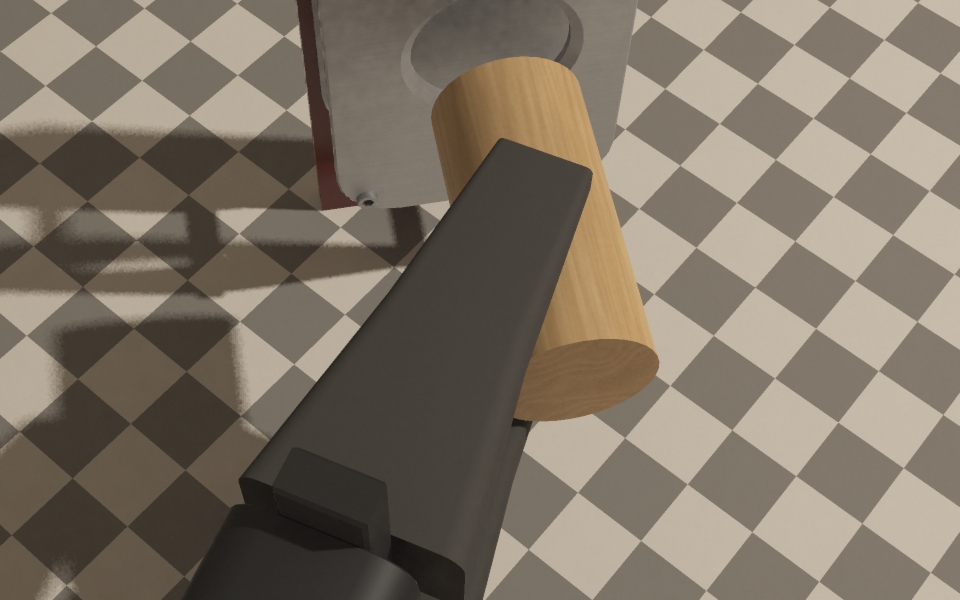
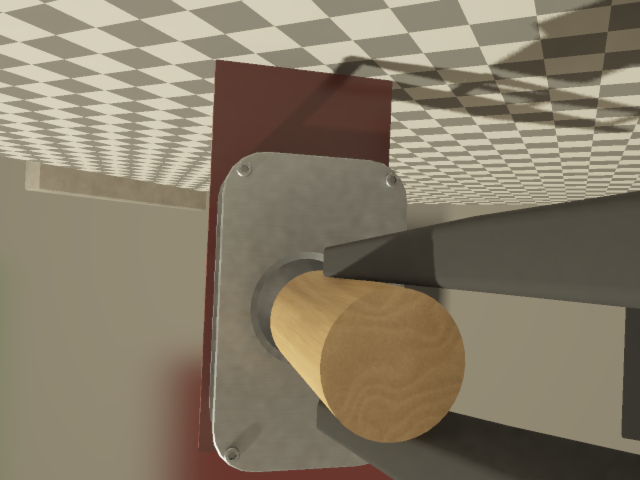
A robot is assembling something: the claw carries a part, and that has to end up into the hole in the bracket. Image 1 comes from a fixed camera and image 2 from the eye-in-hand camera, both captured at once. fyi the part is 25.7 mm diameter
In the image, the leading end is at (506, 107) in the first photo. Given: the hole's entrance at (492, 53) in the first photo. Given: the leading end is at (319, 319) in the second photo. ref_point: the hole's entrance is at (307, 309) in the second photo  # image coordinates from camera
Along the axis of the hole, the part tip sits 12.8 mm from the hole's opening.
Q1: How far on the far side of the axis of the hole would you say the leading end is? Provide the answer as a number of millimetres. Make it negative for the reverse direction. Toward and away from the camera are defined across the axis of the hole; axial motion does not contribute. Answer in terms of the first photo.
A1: -1.3

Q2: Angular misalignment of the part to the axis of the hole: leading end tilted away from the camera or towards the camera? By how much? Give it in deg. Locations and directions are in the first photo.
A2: 0°
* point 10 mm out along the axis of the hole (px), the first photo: (504, 98)
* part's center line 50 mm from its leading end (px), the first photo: (572, 365)
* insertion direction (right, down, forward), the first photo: [-0.19, -0.85, 0.49]
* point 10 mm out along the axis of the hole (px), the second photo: (316, 313)
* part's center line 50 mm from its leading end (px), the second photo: (388, 361)
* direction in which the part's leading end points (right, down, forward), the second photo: [-0.24, 0.00, 0.97]
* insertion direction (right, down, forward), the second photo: [-0.24, 0.00, 0.97]
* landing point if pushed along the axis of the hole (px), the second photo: (308, 313)
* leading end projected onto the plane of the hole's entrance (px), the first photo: (491, 49)
